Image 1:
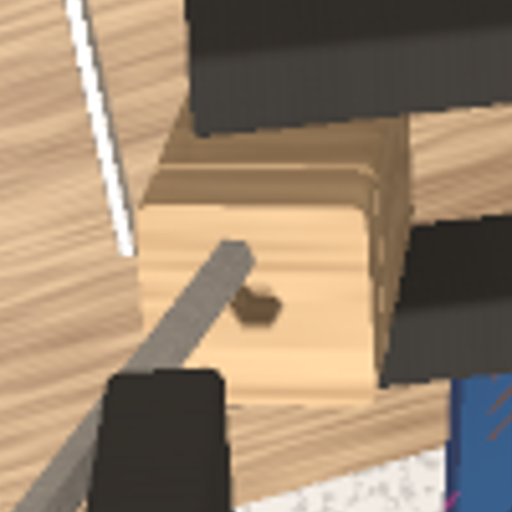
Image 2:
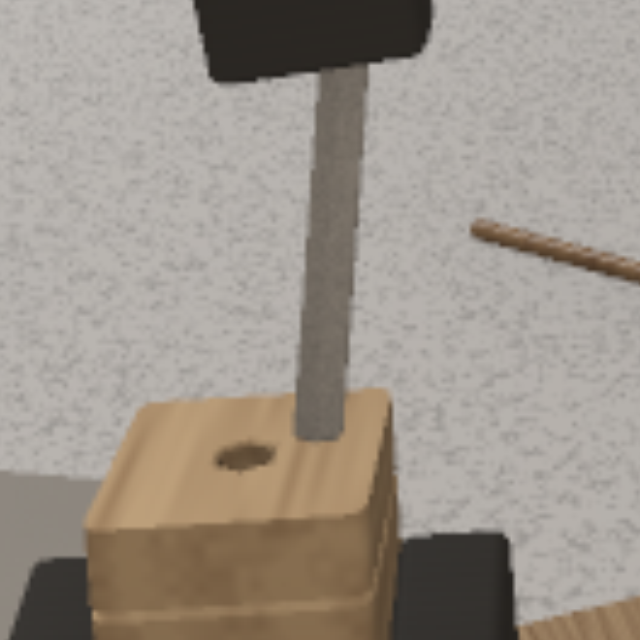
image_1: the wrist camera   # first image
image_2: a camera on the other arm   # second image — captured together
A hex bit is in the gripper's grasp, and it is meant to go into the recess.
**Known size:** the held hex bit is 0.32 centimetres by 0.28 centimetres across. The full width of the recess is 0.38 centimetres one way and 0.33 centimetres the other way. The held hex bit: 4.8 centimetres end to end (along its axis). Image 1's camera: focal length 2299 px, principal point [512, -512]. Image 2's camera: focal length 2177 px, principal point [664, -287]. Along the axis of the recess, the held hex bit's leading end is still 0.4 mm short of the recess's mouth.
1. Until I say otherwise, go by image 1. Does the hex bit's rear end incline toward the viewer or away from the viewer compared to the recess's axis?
toward
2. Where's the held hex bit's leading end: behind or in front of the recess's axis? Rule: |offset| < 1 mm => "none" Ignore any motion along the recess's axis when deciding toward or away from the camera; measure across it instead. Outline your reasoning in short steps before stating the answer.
Image 1: tip at [235, 257], recess at [256, 306]
Image 2: tip at [317, 435], recess at [246, 454]
Let g be the gap along the axis, d the offset away from image 1's camera, and s the offset to the right in image 1
s ≈ -2.4 mm
In image 1 it looks -2.7 mm out along the axis: 0.57 g + 0.82 d + 0.01 s = -2.7
In image 2 it looks 0.5 mm out along the axis: 0.91 g + 0.21 d - 0.36 s = 0.5
Solving: g = 0.4 mm, d = -3.6 mm
Answer: in front
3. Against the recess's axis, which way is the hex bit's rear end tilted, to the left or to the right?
left
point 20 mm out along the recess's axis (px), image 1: [197, 496]
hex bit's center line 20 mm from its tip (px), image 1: [126, 402]
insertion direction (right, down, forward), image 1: [0.07, -0.24, 0.97]
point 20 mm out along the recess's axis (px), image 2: [220, 126]
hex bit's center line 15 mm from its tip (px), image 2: [335, 182]
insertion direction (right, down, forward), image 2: [0.05, 0.99, 0.12]
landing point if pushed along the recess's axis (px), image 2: [318, 441]
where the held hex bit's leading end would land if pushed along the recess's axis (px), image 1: [236, 254]
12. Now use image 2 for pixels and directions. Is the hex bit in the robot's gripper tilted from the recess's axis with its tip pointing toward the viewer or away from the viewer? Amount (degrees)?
7° toward
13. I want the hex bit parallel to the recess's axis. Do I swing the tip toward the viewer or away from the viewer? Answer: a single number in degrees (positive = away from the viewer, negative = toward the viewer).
7
